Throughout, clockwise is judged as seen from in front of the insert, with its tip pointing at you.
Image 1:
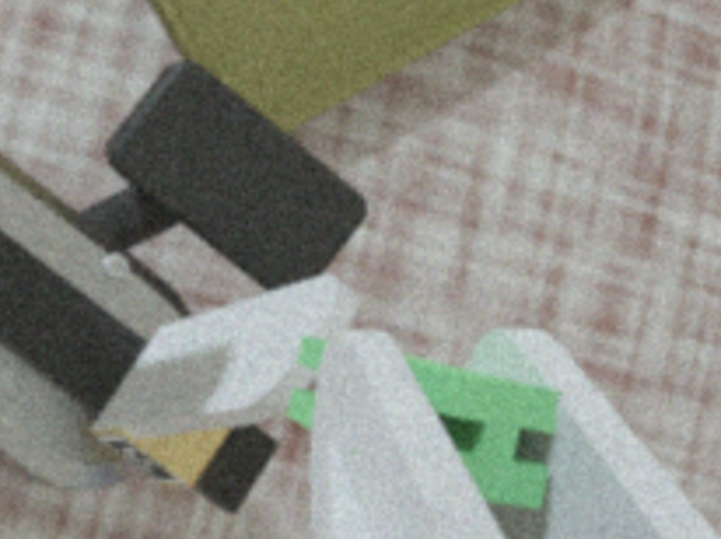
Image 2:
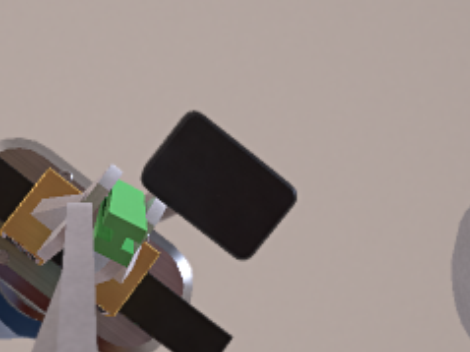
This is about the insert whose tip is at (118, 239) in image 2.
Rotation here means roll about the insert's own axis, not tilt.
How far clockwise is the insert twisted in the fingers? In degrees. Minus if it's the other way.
-10.4
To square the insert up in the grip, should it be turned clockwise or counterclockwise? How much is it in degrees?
10.4 degrees clockwise
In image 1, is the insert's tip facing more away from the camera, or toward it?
away
